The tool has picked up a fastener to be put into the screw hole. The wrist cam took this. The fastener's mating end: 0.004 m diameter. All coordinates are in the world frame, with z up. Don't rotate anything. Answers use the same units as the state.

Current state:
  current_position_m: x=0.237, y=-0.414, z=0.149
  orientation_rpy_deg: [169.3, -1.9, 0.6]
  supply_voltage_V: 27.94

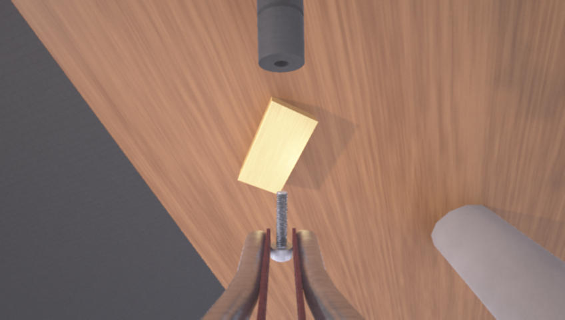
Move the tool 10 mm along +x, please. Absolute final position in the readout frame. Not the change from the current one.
x=0.247, y=-0.414, z=0.149
